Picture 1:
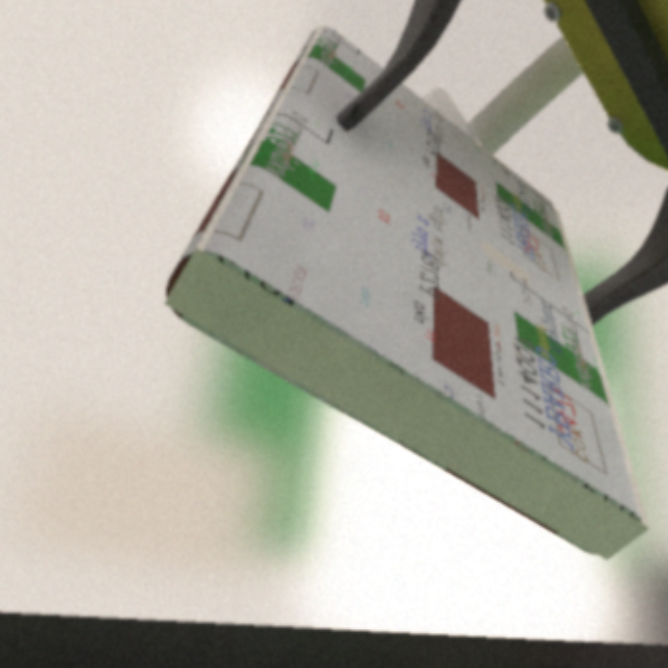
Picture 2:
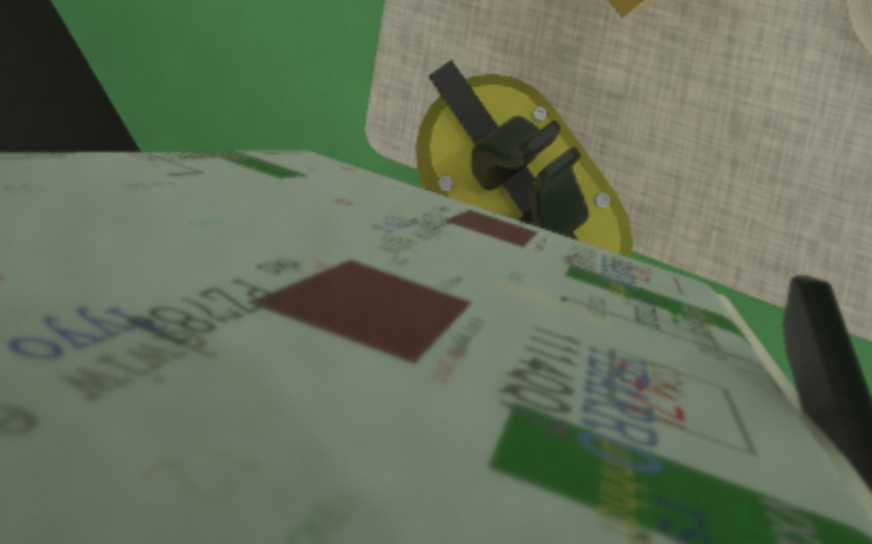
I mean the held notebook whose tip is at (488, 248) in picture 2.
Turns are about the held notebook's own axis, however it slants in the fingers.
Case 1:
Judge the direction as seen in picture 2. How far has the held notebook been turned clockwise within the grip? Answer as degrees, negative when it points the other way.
17.0
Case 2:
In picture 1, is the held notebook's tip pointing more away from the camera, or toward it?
toward
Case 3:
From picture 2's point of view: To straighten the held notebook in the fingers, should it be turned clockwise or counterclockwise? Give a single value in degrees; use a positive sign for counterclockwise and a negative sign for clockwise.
17.0
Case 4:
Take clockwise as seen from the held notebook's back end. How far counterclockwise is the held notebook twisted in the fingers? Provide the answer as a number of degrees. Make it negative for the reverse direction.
-17.0
